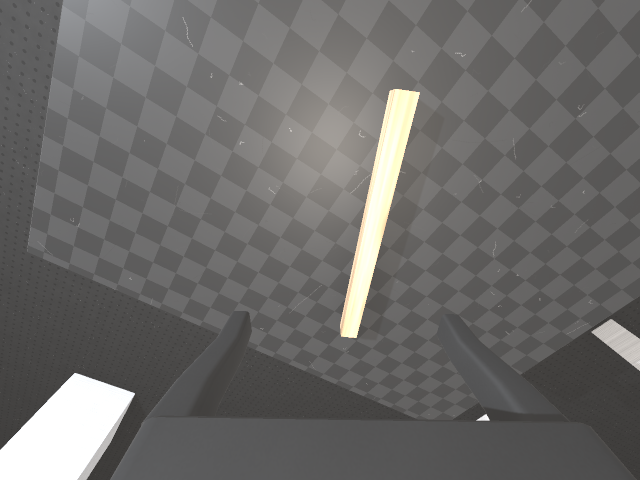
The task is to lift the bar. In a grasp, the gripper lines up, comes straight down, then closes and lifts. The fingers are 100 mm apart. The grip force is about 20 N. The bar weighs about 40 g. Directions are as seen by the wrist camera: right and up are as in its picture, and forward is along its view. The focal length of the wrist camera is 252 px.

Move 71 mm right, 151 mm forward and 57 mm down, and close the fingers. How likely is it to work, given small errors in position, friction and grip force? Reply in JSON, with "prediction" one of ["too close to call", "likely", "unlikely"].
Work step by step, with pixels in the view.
Open fingertips: (350, 329) and (438, 330)
Their height above the table: 7 mm
Way in: a finger hits the bar at (351, 331).
Answer: {"prediction": "unlikely"}

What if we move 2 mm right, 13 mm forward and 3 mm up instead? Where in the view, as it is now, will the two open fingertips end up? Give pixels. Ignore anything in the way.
(260, 309) and (432, 312)

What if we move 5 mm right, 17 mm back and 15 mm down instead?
(251, 366) and (467, 370)

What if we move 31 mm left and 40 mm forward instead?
(221, 303) and (366, 305)

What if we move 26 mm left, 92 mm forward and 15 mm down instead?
(250, 305) and (362, 307)
